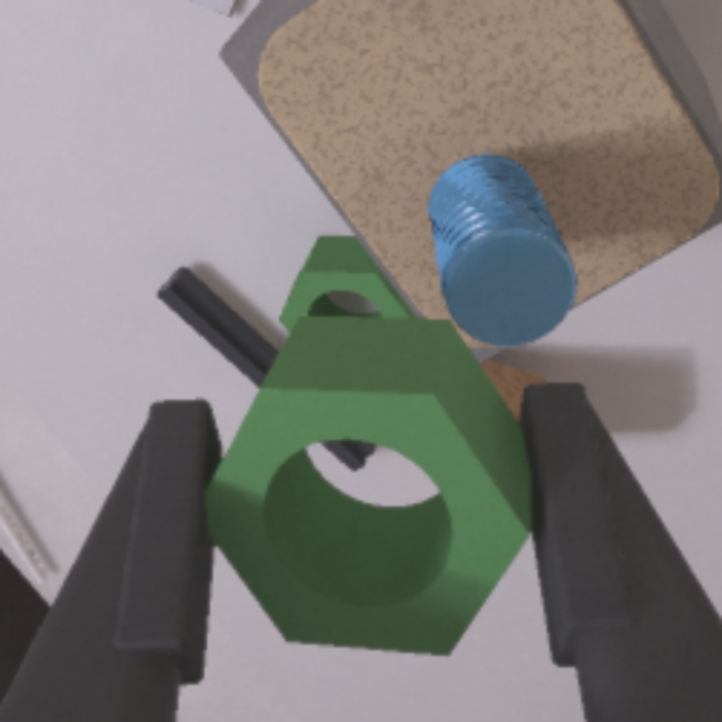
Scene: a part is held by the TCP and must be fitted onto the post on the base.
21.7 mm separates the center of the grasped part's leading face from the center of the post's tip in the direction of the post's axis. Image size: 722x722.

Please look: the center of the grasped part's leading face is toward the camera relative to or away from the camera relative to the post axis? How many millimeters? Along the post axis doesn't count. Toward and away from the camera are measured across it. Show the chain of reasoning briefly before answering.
Leading end at [382, 433], post at [511, 291]
Gap along the axis ≈ 21.7 mm
Pushed straight on, it lands at [377, 337]
Its miss has a component of 23.3 px away from the camera
Scale that way ≈ 5.99 px/mm
Offset = 23.3 / 5.99 = 3.9 mm
Answer: 3.9 mm away

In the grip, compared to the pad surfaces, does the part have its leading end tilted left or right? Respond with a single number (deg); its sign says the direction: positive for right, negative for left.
11

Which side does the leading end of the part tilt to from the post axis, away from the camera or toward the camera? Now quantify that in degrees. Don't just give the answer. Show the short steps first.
Leading end at [382, 433]
10 mm back along its center line: [367, 484]
If it were straight, that would be at [385, 490]
The difference has a component of 7.6 px toward the camera
At about 7.16 px/mm, that's 7.6 / 7.16 = 1.1 mm
Its back end leans asin(1.1 / 10) = 6° that way, so its leading end points away from the camera
Answer: 6 deg away

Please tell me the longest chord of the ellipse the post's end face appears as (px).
125

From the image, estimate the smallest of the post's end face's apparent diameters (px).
109

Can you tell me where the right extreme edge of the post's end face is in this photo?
[572, 281]

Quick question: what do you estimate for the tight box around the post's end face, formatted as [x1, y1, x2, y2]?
[449, 235, 572, 345]

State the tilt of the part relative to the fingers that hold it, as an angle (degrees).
31

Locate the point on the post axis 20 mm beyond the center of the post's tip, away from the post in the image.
[537, 373]

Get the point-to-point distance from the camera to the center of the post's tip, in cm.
14.0 cm

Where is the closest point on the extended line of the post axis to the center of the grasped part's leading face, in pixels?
[539, 381]
